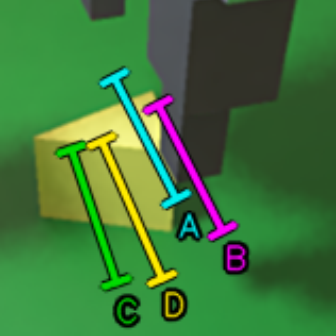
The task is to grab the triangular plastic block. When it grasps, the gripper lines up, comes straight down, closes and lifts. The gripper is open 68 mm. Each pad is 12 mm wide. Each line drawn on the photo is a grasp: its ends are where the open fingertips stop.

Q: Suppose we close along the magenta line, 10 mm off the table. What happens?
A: The fingers miss it, and close on air.
